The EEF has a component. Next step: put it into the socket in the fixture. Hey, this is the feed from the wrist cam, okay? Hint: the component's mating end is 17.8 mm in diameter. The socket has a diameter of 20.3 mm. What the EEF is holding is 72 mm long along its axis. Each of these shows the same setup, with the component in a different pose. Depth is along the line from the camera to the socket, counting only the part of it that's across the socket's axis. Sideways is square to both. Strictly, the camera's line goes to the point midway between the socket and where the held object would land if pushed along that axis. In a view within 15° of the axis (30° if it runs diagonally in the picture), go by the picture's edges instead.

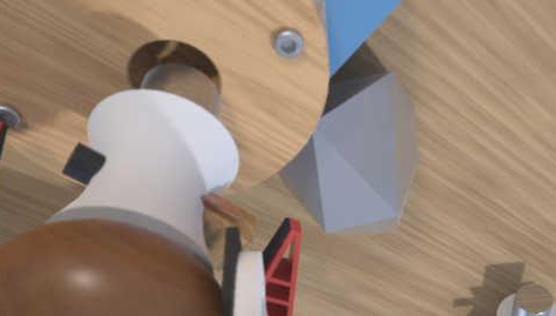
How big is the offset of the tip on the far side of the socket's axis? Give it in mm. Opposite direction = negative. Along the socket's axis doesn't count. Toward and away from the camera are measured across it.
+1.0

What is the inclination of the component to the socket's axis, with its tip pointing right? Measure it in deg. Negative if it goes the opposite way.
+6

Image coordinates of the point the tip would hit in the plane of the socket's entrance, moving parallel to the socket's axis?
(183, 86)

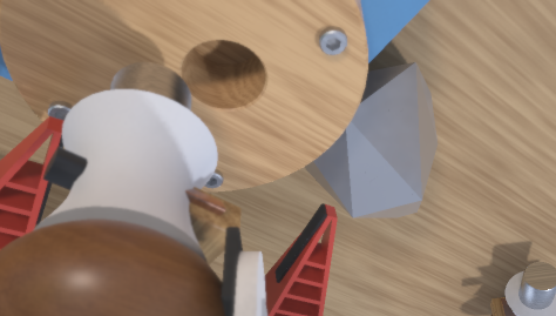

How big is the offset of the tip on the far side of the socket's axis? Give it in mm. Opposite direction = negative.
-0.5

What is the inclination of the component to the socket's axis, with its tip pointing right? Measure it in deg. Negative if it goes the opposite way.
+2

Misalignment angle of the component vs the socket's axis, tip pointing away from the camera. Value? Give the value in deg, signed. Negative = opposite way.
+1

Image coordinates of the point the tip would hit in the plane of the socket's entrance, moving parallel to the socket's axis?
(155, 65)

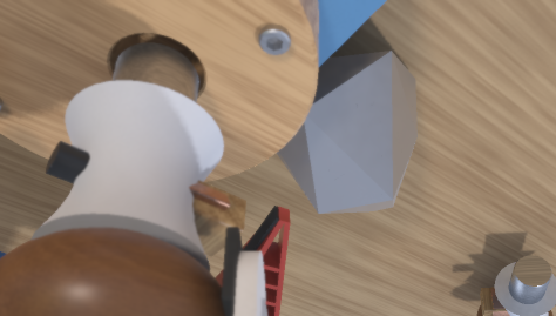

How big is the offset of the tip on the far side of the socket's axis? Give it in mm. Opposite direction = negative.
+0.1

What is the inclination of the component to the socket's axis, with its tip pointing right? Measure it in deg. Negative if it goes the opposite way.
0

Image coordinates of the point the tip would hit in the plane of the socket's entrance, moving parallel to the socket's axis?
(158, 73)

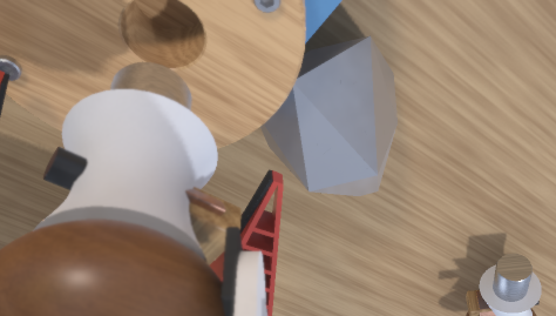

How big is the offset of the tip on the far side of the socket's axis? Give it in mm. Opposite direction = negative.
0.0

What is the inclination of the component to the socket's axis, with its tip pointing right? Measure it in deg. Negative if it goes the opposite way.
0

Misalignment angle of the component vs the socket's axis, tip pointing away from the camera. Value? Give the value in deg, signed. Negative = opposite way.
0

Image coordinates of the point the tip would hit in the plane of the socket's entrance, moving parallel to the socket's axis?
(163, 35)
